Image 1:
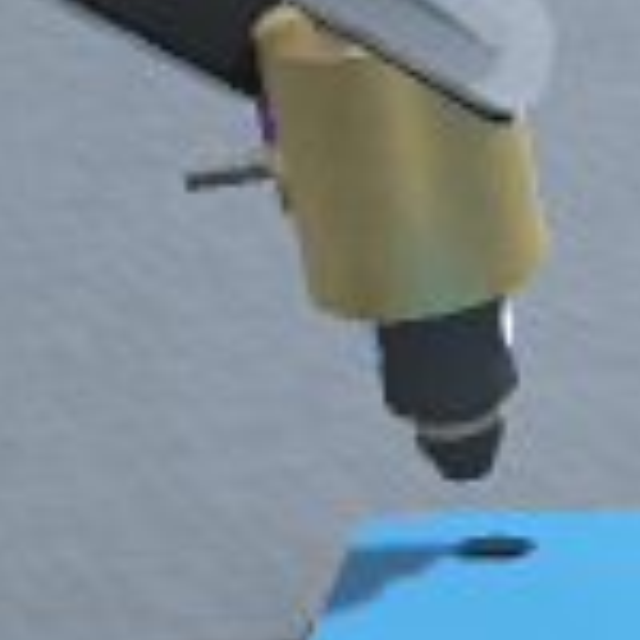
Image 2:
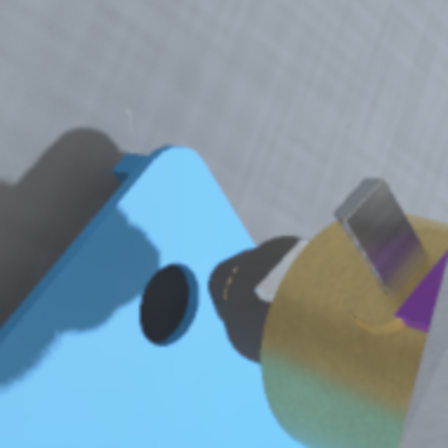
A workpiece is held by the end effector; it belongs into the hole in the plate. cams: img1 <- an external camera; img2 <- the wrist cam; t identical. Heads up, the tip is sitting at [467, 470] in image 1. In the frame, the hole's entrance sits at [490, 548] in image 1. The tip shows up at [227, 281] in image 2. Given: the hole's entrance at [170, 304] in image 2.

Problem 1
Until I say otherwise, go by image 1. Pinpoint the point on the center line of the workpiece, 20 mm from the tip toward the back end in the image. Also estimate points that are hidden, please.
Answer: [433, 295]
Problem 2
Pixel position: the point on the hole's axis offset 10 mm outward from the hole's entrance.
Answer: [486, 455]
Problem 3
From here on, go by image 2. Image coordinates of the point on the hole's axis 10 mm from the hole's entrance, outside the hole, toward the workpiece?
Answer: [237, 318]
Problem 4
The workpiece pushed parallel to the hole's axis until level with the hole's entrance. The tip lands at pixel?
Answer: [176, 271]
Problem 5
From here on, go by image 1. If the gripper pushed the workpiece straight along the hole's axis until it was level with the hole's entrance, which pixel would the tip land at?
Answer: [471, 540]
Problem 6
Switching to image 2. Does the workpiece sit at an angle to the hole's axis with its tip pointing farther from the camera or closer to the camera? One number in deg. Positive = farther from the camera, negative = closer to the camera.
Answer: 11
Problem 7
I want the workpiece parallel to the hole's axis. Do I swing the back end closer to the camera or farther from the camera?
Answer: farther
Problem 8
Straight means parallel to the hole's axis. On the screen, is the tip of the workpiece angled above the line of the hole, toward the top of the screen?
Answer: Yes
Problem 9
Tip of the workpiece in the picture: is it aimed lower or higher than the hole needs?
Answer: higher
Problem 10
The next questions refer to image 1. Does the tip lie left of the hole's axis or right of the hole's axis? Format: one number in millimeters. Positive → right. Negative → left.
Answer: -2.0
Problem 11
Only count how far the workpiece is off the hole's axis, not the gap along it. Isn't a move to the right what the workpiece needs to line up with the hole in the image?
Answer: Yes
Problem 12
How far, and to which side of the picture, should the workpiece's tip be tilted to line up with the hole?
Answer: 8° to the left
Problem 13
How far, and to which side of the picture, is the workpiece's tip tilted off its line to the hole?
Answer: 8° to the right
